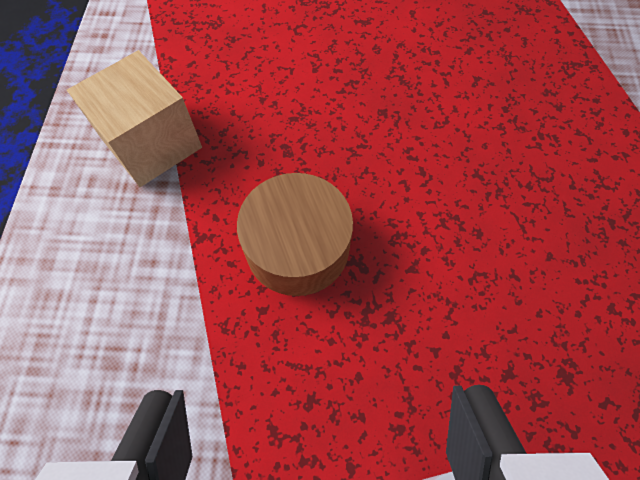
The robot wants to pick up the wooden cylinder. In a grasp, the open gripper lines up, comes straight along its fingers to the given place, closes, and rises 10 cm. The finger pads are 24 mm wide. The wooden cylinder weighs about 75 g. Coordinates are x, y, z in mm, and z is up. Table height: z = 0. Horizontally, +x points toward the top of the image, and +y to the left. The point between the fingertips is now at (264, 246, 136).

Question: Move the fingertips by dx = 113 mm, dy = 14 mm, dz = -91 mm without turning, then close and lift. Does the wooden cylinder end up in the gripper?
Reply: No.

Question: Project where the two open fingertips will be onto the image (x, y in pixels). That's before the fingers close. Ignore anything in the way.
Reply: (229, 214) and (359, 212)

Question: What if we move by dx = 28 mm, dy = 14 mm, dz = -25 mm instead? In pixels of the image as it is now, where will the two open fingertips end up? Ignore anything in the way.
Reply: (176, 342) and (381, 339)

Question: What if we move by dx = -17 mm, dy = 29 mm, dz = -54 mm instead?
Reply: (143, 477) and (339, 474)

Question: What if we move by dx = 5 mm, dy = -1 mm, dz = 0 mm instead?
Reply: (193, 405) and (450, 401)

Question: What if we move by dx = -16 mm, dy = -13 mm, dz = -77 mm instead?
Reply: (263, 473) and (437, 470)

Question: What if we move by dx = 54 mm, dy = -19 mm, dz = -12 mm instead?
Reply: (269, 261) and (476, 258)

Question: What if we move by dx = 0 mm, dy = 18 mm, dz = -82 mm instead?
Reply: (195, 431) and (359, 428)

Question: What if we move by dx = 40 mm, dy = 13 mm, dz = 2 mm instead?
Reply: (159, 286) and (393, 282)

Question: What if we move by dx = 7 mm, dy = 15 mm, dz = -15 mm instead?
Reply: (155, 400) and (385, 397)
